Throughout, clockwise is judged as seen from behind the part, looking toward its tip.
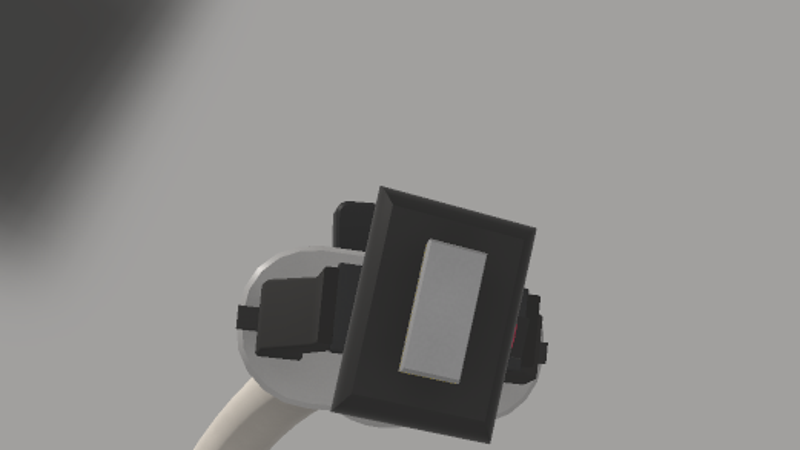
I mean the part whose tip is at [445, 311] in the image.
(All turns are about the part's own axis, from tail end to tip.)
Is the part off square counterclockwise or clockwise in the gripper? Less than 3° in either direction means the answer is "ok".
Counterclockwise
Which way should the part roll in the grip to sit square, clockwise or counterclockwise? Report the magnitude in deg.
6° clockwise
